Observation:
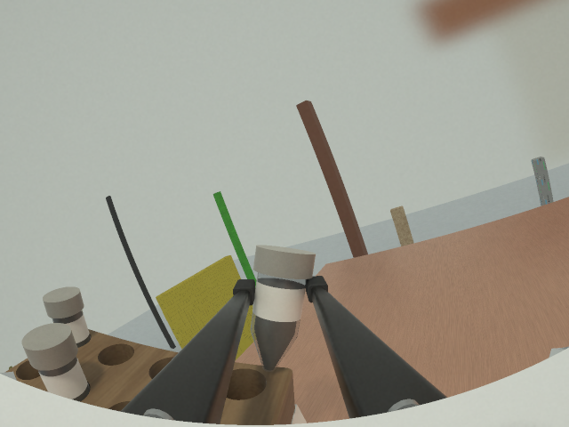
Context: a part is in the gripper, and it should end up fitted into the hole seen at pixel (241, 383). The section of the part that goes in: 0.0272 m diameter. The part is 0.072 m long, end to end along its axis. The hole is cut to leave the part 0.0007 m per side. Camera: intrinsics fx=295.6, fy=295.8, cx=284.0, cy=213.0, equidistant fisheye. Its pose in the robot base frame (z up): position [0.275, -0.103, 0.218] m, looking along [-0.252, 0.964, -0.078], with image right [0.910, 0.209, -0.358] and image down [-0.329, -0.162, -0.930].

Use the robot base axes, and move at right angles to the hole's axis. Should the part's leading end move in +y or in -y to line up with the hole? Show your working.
Move right ≈ -16.9 mm, along [0.88, 0.38, -0.28]
Move away from the camera ≈ -6.3 mm, along [-0.36, 0.93, 0.12]
y: -16.9 × 0.38 + -6.3 × 0.93 = -12.3 mm
Answer: -y
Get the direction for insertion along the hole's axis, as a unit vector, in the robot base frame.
[-0.31, 0.00, -0.95]
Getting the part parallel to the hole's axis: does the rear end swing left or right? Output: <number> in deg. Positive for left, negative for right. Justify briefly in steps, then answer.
Tip at (268, 369)
50 mm back along its center line: (280, 289)
If it were straight, that would be at (260, 294)
The difference has a component of 21.3 px right
At about 1.87 px/mm, that's 21.3 / 1.87 = 11.4 mm
Its rear end leans asin(11.4 / 50) = 13° that way, so its tip points left
Answer: 13
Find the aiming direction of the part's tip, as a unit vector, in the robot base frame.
[-0.44, -0.23, -0.87]
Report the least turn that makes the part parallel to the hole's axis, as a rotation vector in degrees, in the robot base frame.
[13, -9, -4]
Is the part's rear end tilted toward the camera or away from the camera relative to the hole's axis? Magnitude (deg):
away, 9°
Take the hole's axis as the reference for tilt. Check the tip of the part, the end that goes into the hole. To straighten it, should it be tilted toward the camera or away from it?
Away from it
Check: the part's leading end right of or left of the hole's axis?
right
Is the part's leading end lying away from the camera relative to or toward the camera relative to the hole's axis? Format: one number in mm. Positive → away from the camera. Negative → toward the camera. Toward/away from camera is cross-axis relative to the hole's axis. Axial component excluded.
6.3
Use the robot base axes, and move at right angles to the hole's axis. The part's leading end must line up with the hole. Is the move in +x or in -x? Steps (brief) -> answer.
Move right ≈ -16.9 mm, along [0.88, 0.38, -0.28]
Move away from the camera ≈ -6.3 mm, along [-0.36, 0.93, 0.12]
x: -16.9 × 0.88 + -6.3 × -0.36 = -12.6 mm
Answer: -x
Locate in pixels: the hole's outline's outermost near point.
(243, 399)
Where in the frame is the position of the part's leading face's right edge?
(274, 369)
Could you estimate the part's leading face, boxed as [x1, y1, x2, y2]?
[263, 366, 274, 371]
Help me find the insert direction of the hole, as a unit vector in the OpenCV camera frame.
[0.06, 0.99, 0.15]
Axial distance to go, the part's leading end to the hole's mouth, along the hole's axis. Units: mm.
3.3 mm
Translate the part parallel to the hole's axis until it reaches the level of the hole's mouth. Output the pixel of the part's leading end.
(269, 373)
